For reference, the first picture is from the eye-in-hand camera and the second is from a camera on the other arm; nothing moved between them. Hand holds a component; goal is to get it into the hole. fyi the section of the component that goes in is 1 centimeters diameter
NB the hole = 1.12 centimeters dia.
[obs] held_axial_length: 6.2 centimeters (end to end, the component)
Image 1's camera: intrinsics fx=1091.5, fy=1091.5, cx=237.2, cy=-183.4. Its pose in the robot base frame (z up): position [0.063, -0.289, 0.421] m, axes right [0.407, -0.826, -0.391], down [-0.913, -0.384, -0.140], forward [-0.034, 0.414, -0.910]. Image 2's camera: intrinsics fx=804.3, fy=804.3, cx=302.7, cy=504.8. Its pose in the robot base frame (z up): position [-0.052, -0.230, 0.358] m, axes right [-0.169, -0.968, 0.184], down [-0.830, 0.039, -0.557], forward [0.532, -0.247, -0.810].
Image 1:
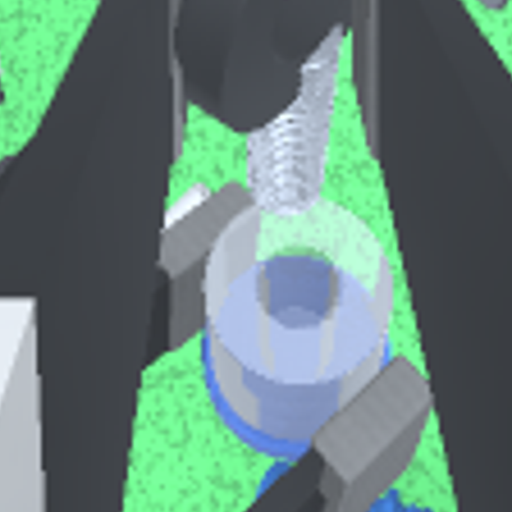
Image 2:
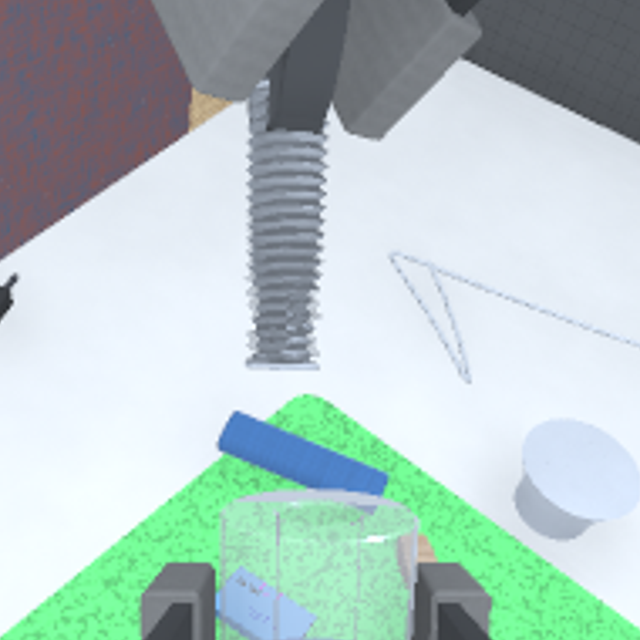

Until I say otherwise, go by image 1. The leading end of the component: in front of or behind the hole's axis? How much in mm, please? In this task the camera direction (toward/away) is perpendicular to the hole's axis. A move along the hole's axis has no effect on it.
Behind, 5.2 mm
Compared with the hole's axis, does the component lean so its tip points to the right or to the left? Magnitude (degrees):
Left, 2°
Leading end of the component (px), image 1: (284, 182)
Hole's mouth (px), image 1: (298, 282)
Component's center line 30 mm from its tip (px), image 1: (295, 46)
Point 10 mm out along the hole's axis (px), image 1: (299, 250)
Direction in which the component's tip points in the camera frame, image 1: [-0.01, 0.73, 0.69]
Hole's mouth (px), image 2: (319, 511)
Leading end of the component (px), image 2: (282, 368)
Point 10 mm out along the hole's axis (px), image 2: (321, 436)
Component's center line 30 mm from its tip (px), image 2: (288, 115)
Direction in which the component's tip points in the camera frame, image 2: [-0.03, 0.98, 0.21]
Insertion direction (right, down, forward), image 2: [-0.03, 0.97, 0.25]
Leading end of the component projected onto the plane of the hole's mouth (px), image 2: (279, 506)
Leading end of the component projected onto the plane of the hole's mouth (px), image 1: (283, 243)
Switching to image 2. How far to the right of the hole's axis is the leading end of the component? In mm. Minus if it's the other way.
-5.3
